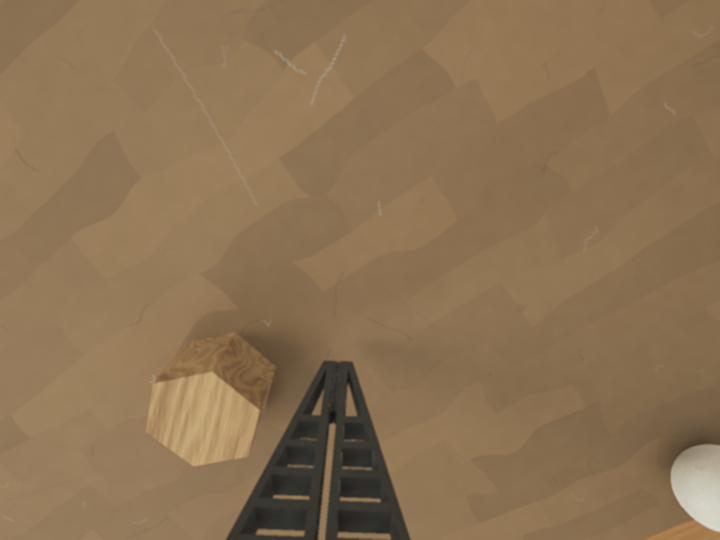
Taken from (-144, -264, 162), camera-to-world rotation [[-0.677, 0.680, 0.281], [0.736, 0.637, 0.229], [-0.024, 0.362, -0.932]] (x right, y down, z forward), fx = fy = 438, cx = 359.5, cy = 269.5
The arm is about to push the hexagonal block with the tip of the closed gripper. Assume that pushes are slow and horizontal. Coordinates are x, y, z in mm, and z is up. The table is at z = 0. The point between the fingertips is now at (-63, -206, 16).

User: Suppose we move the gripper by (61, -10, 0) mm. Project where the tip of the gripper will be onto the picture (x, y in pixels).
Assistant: (225, 442)

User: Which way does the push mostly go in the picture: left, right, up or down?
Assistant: left

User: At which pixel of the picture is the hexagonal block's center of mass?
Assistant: (214, 397)

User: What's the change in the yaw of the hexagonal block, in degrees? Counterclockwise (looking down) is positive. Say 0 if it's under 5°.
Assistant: -31
